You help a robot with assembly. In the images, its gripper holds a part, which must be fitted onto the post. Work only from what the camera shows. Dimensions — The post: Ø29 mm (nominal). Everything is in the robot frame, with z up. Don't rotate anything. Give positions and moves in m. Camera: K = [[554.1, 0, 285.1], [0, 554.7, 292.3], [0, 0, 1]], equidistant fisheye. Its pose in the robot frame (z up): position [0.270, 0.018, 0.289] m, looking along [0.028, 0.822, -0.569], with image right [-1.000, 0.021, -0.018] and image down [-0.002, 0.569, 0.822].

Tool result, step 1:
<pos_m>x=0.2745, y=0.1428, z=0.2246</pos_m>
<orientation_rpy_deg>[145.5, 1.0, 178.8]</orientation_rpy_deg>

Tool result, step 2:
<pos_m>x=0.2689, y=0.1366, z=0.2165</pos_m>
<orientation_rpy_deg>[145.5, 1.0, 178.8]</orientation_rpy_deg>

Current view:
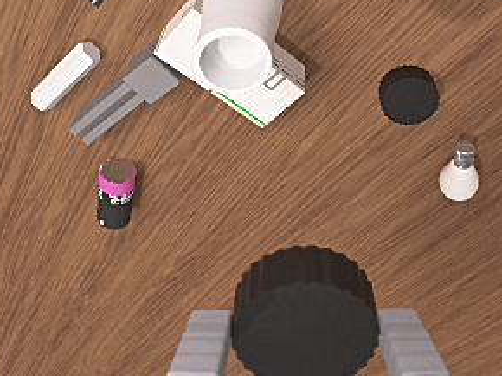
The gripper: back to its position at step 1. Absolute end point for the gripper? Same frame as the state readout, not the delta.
x=0.2745, y=0.1428, z=0.2246

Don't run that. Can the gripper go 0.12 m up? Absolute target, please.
x=0.2689, y=0.1366, z=0.3365

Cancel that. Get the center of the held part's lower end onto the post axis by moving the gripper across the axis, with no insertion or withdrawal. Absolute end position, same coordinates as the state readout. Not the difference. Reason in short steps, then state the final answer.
Now at x=0.2689, y=0.1366, z=0.2165
Move by x=0.0254, y=-0.0138, z=0.0000
x: 0.2689 + 0.0254 = 0.2943
y: 0.1366 - 0.0138 = 0.1228
z: 0.2165 + 0.0000 = 0.2165
Final answer: x=0.2943, y=0.1228, z=0.2165
